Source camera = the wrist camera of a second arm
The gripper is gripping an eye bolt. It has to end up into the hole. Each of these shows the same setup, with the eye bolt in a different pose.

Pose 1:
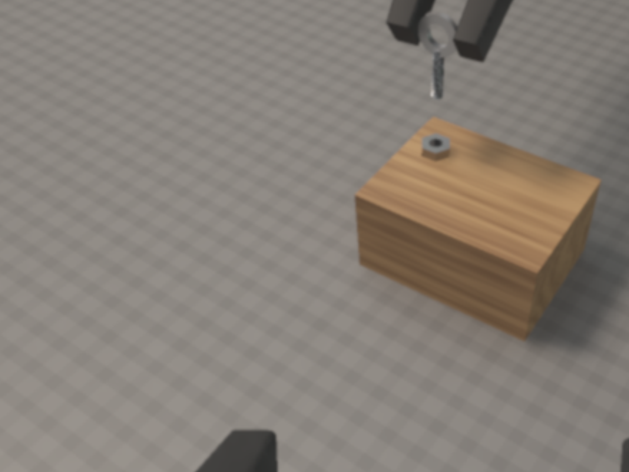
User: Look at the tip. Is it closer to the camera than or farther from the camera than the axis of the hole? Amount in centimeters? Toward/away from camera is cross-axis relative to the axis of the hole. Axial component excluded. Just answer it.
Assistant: 0.00 cm

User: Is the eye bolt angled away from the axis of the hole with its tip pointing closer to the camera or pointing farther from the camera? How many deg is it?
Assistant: 0 deg

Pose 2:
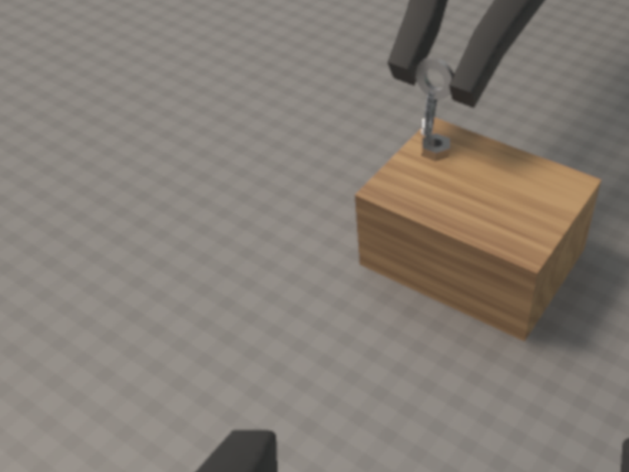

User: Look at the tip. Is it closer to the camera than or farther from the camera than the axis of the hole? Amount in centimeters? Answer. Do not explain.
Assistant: 0.49 cm farther

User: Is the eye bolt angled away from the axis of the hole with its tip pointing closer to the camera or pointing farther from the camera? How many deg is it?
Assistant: 1 deg closer

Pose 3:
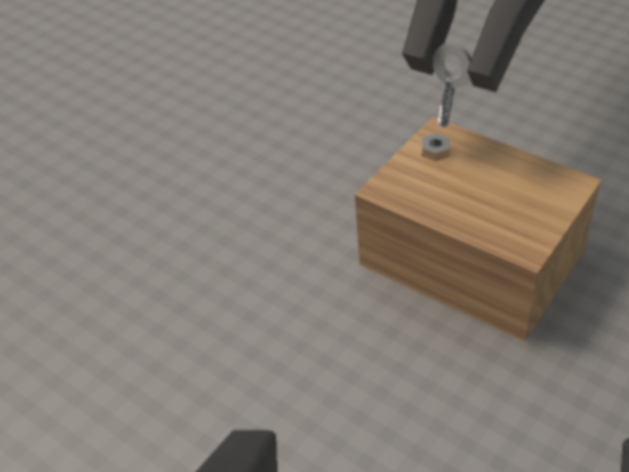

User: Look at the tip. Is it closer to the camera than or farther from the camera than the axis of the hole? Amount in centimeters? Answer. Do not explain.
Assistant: 0.09 cm closer

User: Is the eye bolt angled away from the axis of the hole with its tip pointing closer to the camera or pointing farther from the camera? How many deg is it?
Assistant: 2 deg closer

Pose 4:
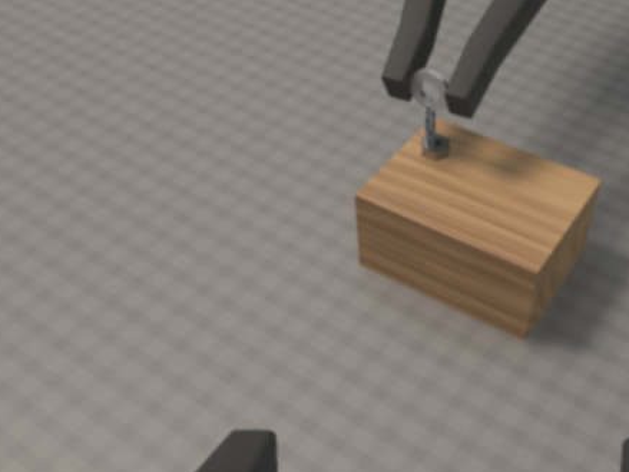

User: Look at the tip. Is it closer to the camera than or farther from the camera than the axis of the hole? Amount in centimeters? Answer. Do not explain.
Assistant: 0.19 cm closer

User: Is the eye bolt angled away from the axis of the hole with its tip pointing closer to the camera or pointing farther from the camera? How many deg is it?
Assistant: 0 deg

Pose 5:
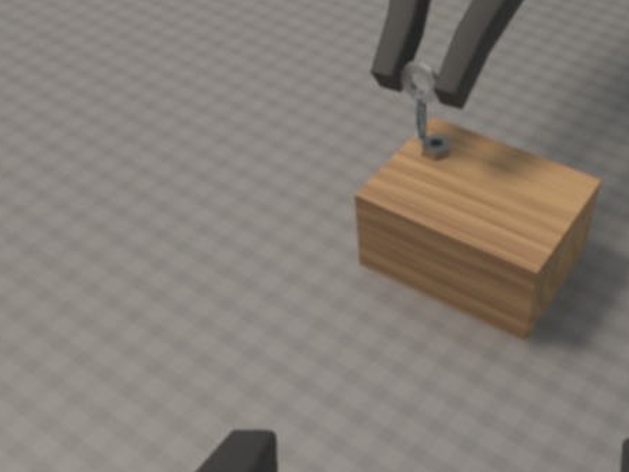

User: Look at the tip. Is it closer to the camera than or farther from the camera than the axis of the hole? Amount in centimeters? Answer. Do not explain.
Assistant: 0.11 cm farther

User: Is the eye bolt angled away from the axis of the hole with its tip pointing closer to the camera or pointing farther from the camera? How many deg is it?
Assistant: 2 deg farther

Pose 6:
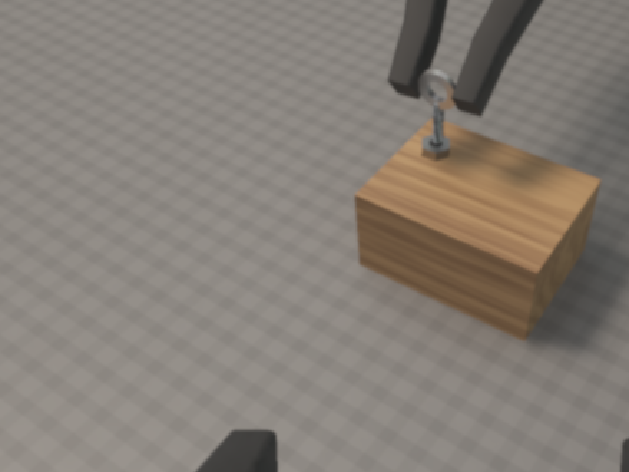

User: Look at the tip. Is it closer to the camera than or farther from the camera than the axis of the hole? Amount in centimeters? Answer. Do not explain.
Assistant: 0.09 cm closer

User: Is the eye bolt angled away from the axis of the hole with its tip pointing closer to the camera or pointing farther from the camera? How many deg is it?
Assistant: 8 deg farther

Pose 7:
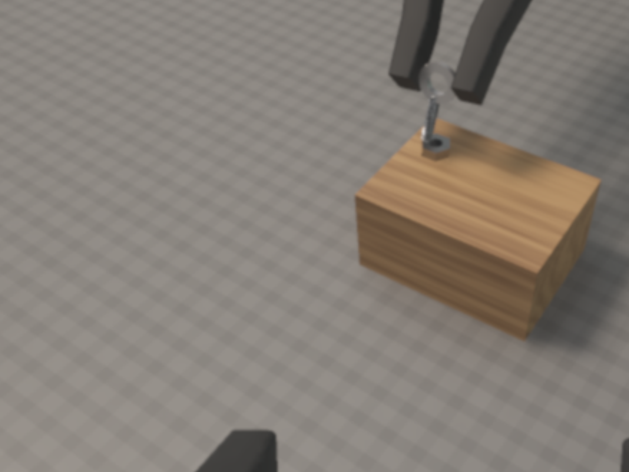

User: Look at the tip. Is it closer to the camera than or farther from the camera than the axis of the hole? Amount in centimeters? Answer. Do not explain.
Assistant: 0.17 cm farther

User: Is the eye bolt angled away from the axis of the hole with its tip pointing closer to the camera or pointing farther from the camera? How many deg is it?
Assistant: 3 deg closer

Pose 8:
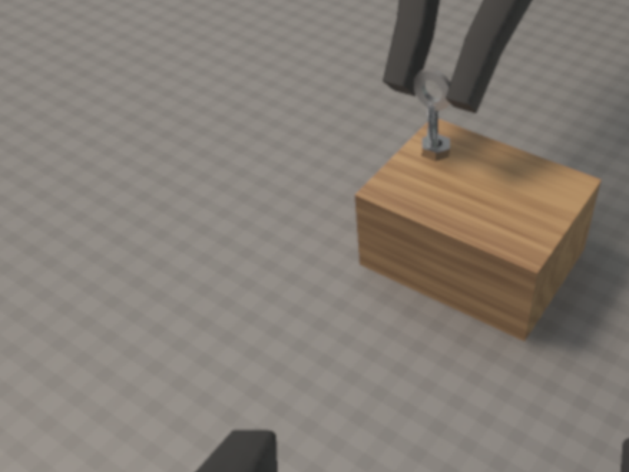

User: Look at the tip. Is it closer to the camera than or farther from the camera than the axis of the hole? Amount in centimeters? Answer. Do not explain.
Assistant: 0.16 cm closer

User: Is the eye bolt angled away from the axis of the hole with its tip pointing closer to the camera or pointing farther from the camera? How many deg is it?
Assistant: 0 deg
